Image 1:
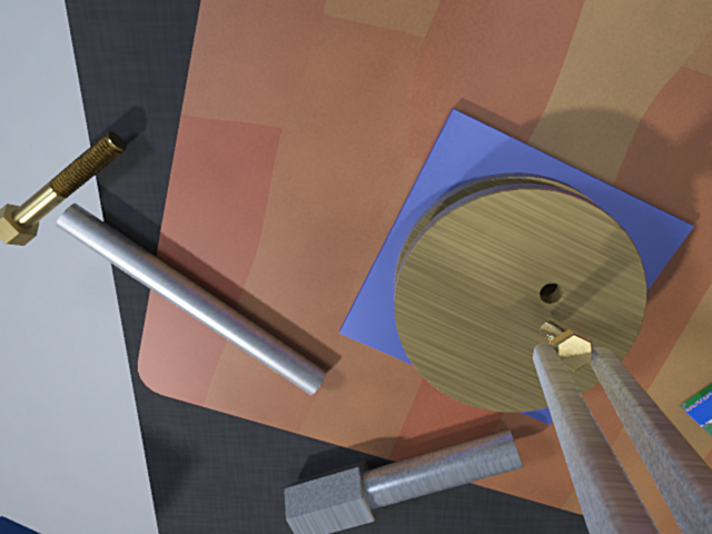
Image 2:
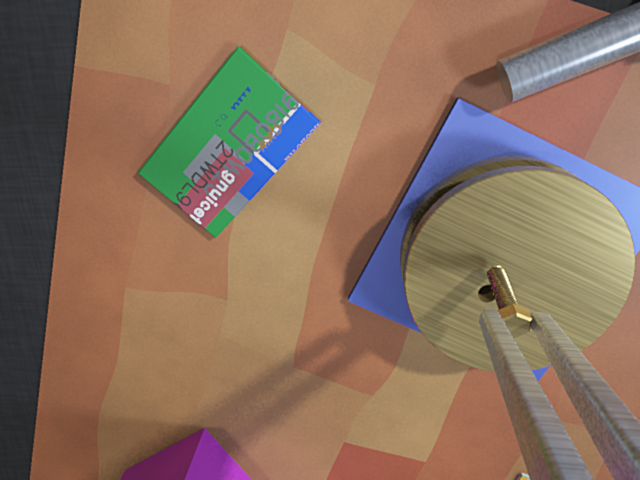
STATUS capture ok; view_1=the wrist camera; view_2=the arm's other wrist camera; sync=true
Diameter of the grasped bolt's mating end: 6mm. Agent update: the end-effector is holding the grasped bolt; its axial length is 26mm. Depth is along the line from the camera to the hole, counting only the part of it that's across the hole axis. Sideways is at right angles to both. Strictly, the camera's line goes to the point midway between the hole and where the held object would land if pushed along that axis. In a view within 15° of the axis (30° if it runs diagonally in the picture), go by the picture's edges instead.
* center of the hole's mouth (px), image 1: (551, 293)
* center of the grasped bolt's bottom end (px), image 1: (549, 329)
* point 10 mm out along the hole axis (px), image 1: (559, 307)
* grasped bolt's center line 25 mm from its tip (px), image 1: (573, 352)
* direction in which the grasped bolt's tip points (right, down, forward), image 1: [0.08, -0.12, 0.99]
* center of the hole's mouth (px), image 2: (487, 293)
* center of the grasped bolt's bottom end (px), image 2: (495, 272)
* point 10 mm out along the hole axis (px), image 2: (495, 307)
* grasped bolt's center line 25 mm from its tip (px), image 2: (514, 325)
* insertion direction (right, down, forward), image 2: [0.07, -0.36, 0.93]
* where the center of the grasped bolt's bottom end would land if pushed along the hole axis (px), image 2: (492, 266)
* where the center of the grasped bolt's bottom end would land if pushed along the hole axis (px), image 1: (546, 323)
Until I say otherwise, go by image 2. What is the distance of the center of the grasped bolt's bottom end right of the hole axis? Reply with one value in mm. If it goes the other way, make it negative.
5.7
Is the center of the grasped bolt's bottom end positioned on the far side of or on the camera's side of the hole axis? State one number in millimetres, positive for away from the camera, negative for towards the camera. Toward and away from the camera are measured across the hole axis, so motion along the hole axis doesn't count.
-8.8
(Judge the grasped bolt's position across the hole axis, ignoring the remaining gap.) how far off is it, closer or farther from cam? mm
closer, 8.8 mm
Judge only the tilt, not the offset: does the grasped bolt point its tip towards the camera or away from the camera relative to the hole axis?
towards
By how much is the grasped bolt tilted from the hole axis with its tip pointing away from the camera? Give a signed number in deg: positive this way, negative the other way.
-12.6
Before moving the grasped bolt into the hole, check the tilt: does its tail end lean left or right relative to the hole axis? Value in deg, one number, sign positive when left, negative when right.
6.7
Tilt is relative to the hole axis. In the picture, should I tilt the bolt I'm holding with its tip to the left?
Yes
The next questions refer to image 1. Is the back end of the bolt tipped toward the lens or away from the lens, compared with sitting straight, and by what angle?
Toward the lens, 12.5°
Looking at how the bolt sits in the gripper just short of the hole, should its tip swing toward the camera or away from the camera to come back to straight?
Its tip should swing 12.5° toward the camera.
